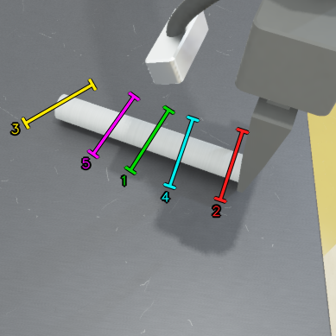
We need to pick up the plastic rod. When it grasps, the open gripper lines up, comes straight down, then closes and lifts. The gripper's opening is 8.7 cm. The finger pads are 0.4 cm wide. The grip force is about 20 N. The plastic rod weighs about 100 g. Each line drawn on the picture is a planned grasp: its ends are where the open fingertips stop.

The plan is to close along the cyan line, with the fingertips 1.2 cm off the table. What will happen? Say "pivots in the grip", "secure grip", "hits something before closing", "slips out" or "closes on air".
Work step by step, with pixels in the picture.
Open fingertips: [169, 186] and [192, 118]
Way in: clear.
The fingers overlap it by 1.5 cm from their tips.
Width at the pads: 2.6 cm
Once gripped, the pads press on it about 5° from head-on.
Weight: about 100 g
Center of mass: [150, 137], 3.4 cm horizontally from the middle of where it's gripped
The pads can hold that.
Answer: secure grip
